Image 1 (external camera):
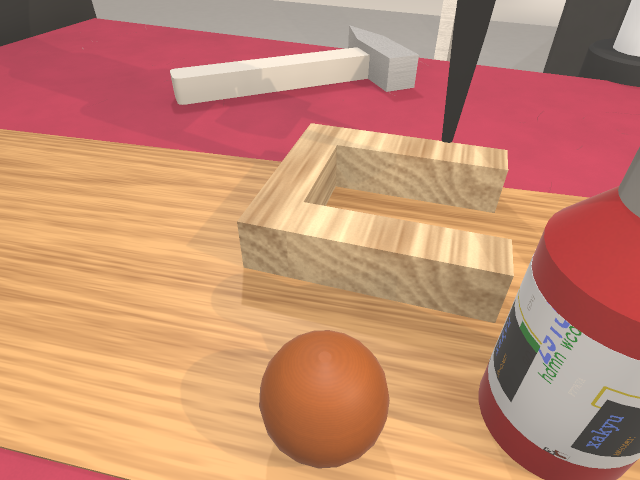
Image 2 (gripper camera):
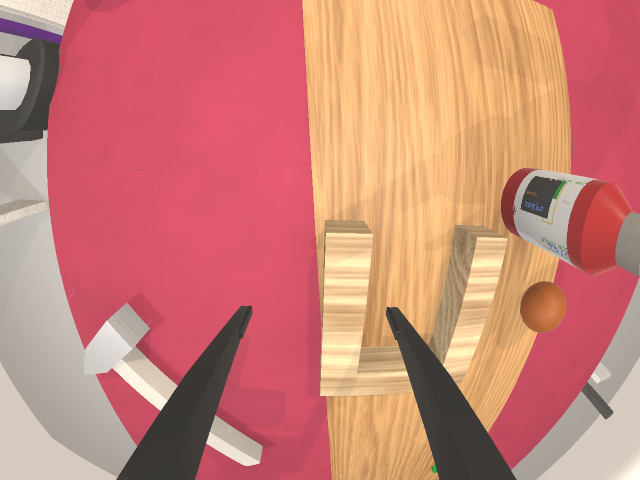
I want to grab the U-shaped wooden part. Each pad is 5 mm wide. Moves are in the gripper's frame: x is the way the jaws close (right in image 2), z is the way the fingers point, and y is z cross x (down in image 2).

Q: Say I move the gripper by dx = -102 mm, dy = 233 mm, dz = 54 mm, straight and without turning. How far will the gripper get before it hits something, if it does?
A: About 79 mm

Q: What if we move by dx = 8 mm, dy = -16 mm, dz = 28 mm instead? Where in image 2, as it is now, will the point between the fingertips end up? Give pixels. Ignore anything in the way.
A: [334, 260]

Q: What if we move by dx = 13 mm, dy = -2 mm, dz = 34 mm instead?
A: [340, 277]
